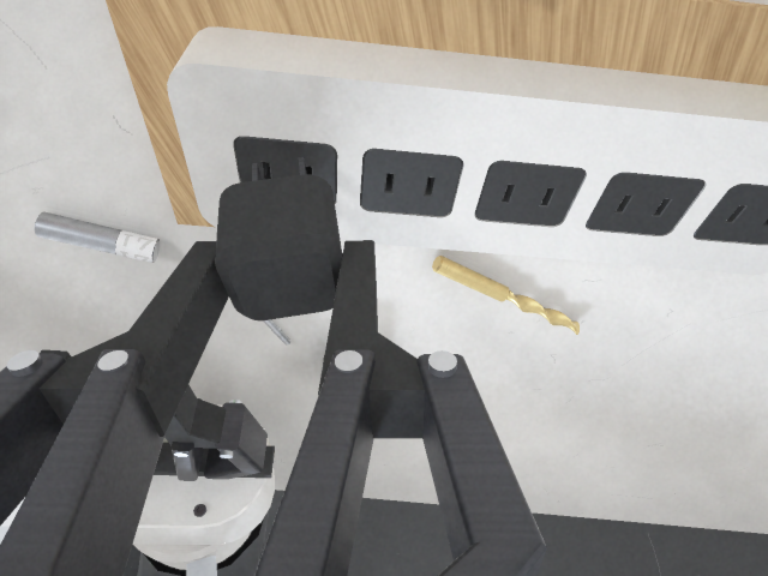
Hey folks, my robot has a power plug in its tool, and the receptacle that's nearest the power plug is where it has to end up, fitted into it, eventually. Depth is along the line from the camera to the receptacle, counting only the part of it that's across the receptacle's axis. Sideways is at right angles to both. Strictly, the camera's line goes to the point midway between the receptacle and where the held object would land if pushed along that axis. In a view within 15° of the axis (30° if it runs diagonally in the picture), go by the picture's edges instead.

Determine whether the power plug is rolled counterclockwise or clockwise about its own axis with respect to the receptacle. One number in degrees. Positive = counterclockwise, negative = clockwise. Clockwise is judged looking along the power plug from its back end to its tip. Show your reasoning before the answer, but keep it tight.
Across its tip, its midline runs from (254, 172) to (305, 165)
Matched to the receptacle, that would run from (254, 169) to (305, 168)
So it's rolled about 7° counterclockwise
Final answer: 7
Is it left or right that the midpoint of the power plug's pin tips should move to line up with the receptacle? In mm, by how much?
Right, 2.4 mm
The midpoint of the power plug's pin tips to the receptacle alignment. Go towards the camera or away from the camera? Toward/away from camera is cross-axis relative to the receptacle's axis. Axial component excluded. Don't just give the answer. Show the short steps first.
Tip at (280, 168), receptacle at (287, 174)
Gap along the axis ≈ 9.2 mm
Pushed straight in, it lands at (285, 149)
Its miss has a component of 23.0 px towards the camera
Scale that way ≈ 2.69 px/mm
Offset = 23.0 / 2.69 = 8.6 mm
Final answer: Away
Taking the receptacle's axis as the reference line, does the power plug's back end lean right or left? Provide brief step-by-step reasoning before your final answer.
Tip at (280, 168)
30 mm back along its center line: (284, 244)
If it were straight, that would be at (259, 245)
The difference has a component of 23.2 px right
At about 4.27 px/mm, that's 23.2 / 4.27 = 5.4 mm
Its back end leans asin(5.4 / 30) = 10° that way, so its tip points left
Final answer: Right
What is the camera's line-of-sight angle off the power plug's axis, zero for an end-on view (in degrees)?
37°
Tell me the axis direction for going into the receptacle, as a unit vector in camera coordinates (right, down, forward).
[0.02, -0.77, 0.64]
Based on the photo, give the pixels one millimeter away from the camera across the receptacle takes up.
2.6
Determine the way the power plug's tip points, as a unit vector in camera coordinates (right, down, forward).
[-0.17, -0.77, 0.62]
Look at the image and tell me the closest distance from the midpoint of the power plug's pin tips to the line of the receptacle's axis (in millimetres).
8.9 mm
